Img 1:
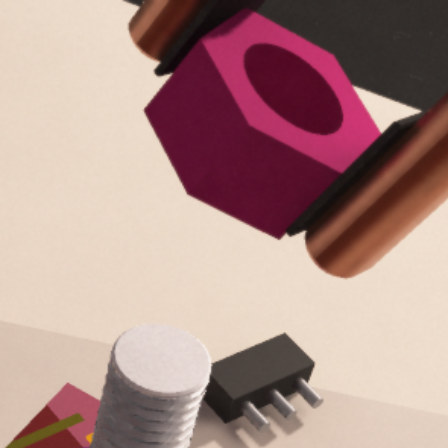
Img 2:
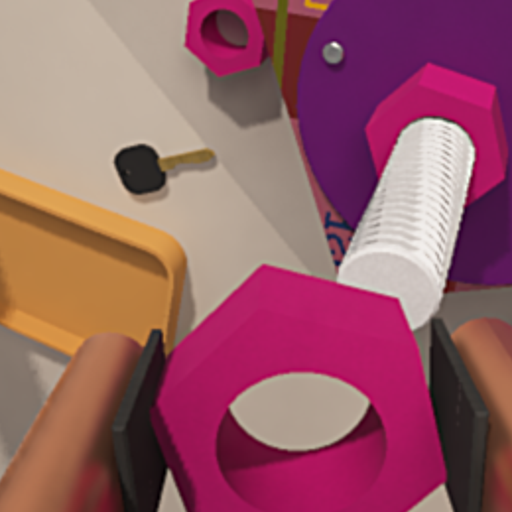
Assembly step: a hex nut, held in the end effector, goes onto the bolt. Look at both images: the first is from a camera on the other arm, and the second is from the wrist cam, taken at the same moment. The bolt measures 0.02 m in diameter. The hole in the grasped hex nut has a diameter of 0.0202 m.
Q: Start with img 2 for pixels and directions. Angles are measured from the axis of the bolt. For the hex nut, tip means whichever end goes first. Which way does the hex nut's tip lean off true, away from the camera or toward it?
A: Away

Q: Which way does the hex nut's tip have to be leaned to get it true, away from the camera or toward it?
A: Toward

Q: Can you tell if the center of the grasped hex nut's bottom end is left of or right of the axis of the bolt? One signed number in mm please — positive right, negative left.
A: -7

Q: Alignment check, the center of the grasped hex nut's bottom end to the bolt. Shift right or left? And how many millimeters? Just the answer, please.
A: right, 7 mm

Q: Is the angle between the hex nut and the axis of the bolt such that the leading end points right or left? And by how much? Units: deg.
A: left, 12°

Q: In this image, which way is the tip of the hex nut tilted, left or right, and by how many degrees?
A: Left, 12 degrees

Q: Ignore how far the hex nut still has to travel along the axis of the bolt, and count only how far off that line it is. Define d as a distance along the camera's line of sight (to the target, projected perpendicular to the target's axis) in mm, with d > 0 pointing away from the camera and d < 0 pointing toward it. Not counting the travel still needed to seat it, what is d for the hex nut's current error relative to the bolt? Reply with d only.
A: -10

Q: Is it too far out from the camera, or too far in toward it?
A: Too far in toward the camera, 10 mm.

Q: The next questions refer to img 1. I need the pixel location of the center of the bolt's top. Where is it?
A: [161, 357]

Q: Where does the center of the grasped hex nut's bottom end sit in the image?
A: [231, 156]

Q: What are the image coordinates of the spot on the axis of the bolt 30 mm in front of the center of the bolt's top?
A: [192, 239]

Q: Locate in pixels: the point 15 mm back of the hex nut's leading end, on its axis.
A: [286, 96]

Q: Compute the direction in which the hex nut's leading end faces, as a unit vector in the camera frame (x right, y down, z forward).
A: [-0.44, 0.52, 0.73]

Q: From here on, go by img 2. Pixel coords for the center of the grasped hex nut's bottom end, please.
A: [298, 387]

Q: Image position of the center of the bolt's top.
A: [386, 294]

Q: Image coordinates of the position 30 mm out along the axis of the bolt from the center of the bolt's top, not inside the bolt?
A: [347, 402]

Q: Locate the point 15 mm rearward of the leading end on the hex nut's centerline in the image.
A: [300, 441]

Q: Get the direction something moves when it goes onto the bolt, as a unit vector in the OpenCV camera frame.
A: [0.29, -0.48, 0.83]

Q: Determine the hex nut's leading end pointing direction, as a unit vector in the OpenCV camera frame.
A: [-0.01, -0.24, 0.97]

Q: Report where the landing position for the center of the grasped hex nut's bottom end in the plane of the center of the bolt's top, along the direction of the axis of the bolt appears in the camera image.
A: [364, 238]

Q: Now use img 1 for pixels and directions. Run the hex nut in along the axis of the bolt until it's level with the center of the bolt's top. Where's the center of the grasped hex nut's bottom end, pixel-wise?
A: [187, 320]

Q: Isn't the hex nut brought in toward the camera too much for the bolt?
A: No

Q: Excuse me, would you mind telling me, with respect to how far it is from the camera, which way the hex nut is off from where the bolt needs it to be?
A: Too far from the camera

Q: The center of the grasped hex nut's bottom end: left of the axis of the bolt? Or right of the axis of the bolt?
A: right

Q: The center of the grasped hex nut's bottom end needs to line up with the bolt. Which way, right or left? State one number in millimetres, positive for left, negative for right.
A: +3
